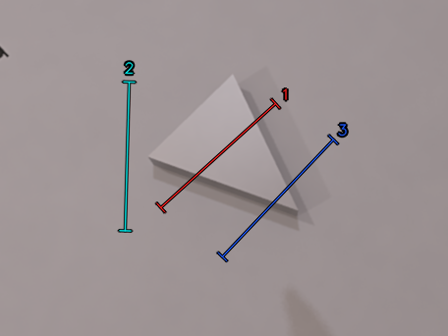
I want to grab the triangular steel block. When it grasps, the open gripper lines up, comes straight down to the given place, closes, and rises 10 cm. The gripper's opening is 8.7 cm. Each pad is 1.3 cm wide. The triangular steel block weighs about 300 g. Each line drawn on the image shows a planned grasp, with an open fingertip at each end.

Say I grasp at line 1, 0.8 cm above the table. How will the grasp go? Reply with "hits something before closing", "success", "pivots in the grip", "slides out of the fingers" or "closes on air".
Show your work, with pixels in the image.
Open fingertips: [160, 207] and [275, 103]
Way in: clear.
The fingers overlap it by 0.6 cm from their tips.
Width at the pads: 5.0 cm
Once gripped, the pads press on it about 25° from head-on.
Weight: about 300 g
Center of mass: [227, 150], 0.1 cm horizontally from the middle of where it's gripped
The pads can hold that.
Answer: success
